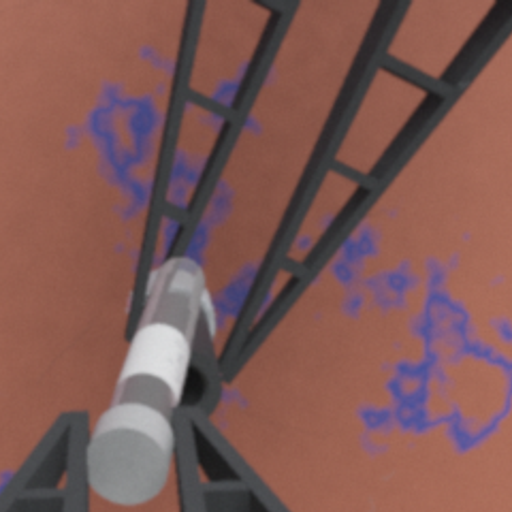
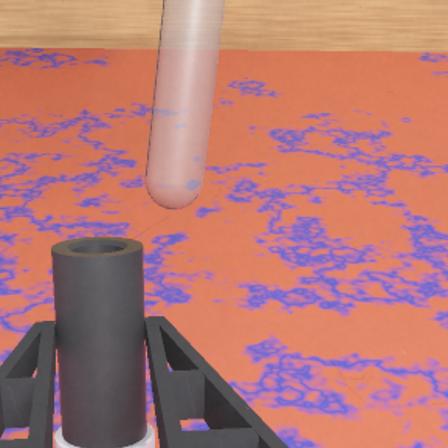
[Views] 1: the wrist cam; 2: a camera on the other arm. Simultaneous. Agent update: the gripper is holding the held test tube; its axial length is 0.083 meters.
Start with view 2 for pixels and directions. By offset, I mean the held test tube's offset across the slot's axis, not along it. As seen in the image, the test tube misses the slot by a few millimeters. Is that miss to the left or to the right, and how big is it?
To the right, 13 mm

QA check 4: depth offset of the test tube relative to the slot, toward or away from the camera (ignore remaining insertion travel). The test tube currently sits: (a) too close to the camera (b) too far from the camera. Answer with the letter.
a

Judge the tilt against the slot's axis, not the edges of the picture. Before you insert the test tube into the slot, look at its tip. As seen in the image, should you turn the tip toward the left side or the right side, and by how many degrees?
The right side, 7 degrees

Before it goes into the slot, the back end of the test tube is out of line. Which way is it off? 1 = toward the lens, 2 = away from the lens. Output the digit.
2

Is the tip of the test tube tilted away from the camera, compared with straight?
No
